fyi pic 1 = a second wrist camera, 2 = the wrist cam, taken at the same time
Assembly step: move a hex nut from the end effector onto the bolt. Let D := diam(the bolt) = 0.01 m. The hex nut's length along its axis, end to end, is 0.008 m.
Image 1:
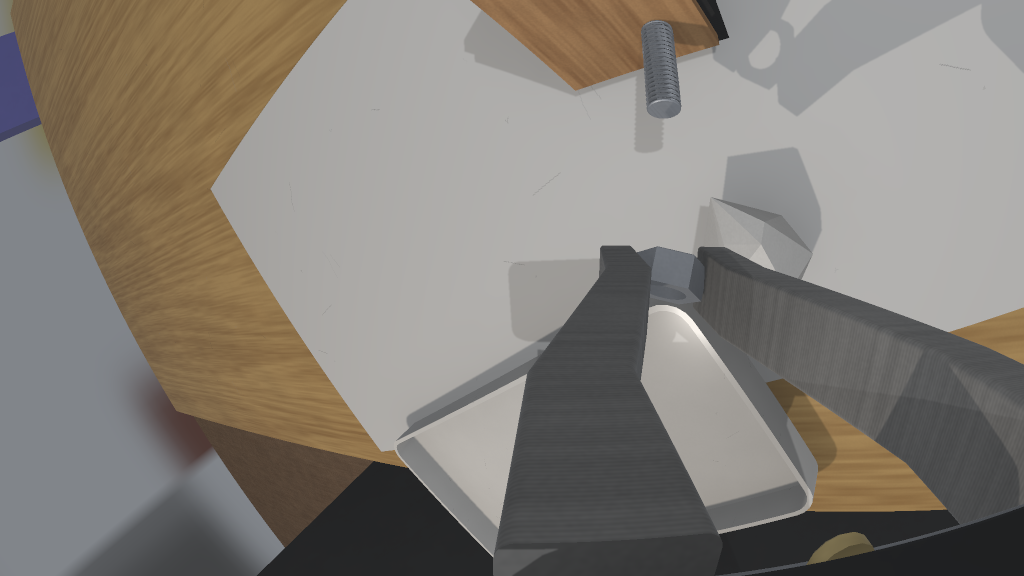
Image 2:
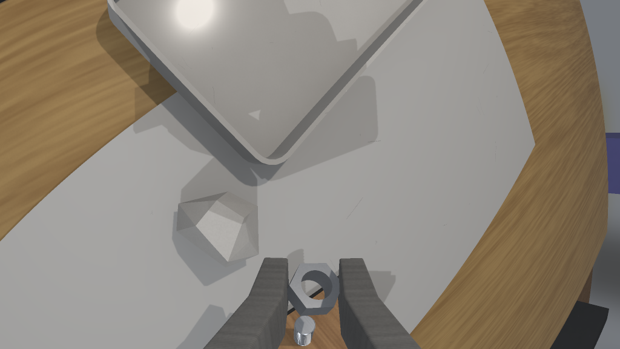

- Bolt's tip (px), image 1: (664, 110)
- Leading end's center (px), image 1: (671, 260)
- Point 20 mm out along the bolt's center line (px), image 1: (668, 173)
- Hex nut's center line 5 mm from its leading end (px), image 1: (667, 279)
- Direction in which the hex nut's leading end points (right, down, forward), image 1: [0.27, -0.94, 0.21]
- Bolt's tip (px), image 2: (305, 324)
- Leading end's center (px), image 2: (310, 294)
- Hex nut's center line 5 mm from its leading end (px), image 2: (313, 288)
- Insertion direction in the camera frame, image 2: [-0.05, 0.63, 0.77]
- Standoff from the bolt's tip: 0.0440 m
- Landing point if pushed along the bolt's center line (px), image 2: (305, 324)
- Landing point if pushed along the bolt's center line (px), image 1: (664, 110)

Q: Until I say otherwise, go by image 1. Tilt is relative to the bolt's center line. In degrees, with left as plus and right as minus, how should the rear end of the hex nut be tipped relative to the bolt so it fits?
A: -12.5°

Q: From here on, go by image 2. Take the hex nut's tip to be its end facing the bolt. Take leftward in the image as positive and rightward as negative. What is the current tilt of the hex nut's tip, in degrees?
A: 12.3°

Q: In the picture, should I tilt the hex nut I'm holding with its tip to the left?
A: No
